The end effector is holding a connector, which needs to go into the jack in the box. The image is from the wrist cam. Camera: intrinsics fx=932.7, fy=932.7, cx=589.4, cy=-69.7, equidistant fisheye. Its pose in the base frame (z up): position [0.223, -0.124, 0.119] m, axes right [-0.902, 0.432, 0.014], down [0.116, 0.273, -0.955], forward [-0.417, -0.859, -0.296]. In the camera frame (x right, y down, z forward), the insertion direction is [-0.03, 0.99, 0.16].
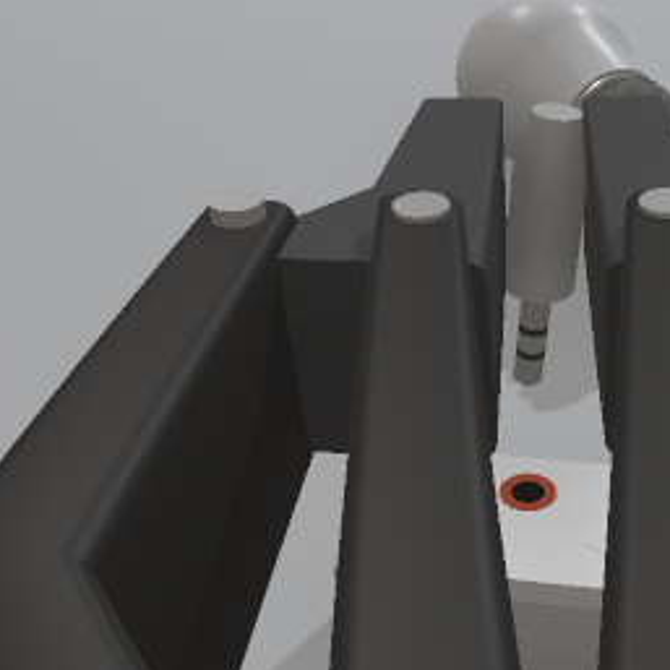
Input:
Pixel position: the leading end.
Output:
(527, 379)
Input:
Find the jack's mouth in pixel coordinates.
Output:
(527, 492)
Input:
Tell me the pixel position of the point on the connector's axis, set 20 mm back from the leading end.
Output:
(542, 239)
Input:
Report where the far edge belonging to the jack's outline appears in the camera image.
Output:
(527, 481)
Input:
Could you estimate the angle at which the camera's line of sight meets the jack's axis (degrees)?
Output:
46°
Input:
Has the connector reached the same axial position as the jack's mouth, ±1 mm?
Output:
No
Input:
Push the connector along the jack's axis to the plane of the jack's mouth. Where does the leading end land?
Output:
(527, 455)
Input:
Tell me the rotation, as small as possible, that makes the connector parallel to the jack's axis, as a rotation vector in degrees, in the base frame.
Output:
[1, 5, 1]
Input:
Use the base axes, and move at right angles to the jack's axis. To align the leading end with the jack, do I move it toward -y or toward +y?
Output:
+y
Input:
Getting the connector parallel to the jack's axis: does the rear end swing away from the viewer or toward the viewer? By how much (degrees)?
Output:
0°
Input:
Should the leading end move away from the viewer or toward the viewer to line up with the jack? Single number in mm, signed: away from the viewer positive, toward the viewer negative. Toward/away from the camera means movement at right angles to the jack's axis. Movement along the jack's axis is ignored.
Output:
-7.2
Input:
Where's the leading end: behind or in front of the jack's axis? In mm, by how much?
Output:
Behind, 7.2 mm
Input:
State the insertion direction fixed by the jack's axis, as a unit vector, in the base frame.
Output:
[0.07, 0.12, -0.99]
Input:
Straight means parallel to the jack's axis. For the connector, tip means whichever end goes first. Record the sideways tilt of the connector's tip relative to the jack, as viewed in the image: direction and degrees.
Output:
Left, 5°
